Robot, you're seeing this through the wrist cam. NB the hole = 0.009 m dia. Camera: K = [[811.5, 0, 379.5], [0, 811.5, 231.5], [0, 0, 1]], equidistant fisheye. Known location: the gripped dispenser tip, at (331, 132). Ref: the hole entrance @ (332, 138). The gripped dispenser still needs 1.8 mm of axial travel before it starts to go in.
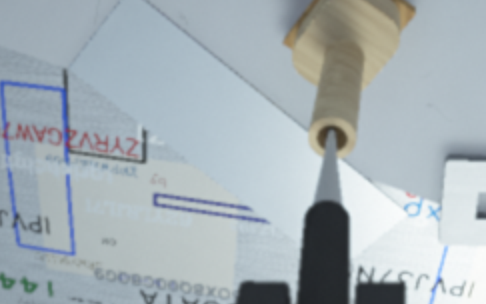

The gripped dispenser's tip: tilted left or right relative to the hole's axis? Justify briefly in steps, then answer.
Tip at (331, 132)
50 mm back along its center line: (326, 226)
If it were straight, that would be at (315, 240)
The difference has a component of 9.2 px right
At about 4.38 px/mm, that's 9.2 / 4.38 = 2.1 mm
Its tail end leans asin(2.1 / 50) = 2° that way, so its tip points left
Final answer: Left
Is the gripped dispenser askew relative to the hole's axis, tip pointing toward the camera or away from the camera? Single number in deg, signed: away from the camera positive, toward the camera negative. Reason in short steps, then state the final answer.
Tip at (331, 132)
50 mm back along its center line: (326, 226)
If it were straight, that would be at (315, 240)
The difference has a component of 15.4 px toward the camera
At about 3.49 px/mm, that's 15.4 / 3.49 = 4.4 mm
Its tail end leans asin(4.4 / 50) = 5° that way, so its tip points away from the camera
Final answer: 5
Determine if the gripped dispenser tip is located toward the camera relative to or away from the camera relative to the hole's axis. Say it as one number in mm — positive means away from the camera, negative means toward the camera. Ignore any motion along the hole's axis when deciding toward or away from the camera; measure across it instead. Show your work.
Tip at (331, 132), hole at (332, 138)
Gap along the axis ≈ 1.8 mm
Pushed straight in, it lands at (332, 129)
Its miss has a component of 9.0 px toward the camera
Scale that way ≈ 3.05 px/mm
Offset = 9.0 / 3.05 = 3.0 mm
Final answer: -3.0
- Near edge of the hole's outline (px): (334, 125)
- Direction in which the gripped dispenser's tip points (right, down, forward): [-0.03, -0.53, 0.85]
